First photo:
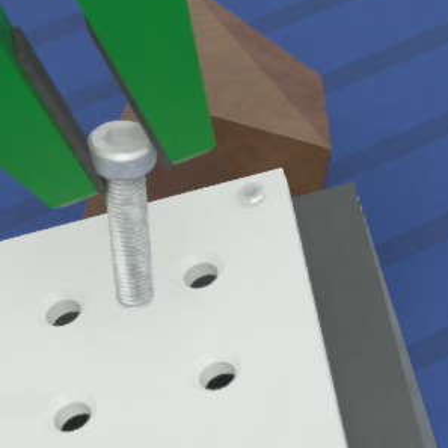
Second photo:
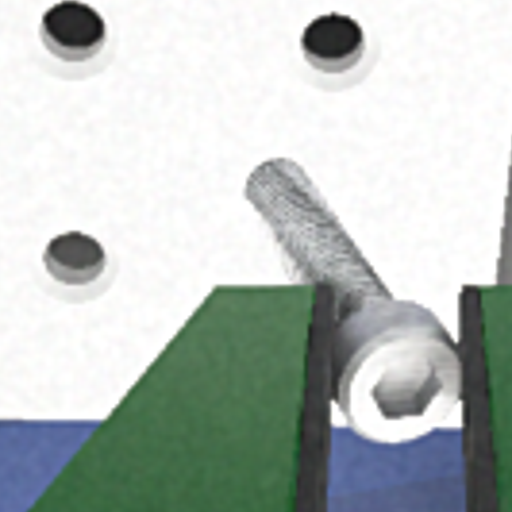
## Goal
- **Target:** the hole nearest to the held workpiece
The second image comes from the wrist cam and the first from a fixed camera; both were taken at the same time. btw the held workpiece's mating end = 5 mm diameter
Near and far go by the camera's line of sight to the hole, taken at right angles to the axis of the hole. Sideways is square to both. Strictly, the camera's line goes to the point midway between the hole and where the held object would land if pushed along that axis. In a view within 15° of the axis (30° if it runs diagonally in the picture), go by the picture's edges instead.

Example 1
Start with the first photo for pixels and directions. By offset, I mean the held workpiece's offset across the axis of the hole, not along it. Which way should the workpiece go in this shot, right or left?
It should go right.

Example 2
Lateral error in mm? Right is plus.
-5.3 mm

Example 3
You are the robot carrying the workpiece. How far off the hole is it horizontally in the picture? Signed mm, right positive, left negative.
-5.3 mm

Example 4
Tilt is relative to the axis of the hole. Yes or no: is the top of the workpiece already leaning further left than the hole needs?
no

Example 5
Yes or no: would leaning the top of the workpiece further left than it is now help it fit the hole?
yes

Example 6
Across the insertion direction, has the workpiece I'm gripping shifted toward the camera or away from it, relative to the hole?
It has shifted toward the camera.

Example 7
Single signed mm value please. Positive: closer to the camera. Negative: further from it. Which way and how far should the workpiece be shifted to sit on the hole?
-1.0

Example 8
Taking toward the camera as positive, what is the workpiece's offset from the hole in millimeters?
1.0 mm
